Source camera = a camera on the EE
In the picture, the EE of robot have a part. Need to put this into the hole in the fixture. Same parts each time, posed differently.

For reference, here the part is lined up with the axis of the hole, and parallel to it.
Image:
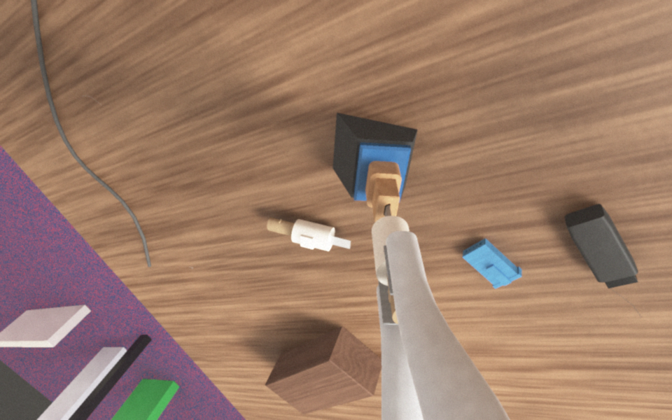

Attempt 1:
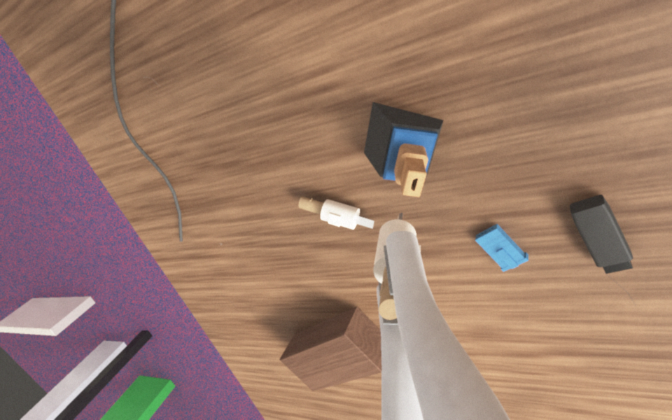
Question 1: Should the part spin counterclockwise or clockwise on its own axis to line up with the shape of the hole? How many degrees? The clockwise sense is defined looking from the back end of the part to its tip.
counterclockwise, 4 deg
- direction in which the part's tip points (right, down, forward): [0.18, -0.52, 0.83]
